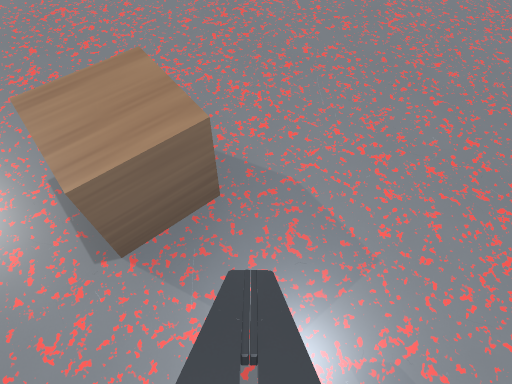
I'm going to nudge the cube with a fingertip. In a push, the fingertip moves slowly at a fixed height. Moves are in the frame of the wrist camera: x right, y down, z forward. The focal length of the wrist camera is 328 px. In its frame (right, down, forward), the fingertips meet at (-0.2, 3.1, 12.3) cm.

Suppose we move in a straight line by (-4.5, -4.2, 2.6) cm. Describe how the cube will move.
It slides along with almost no turn.
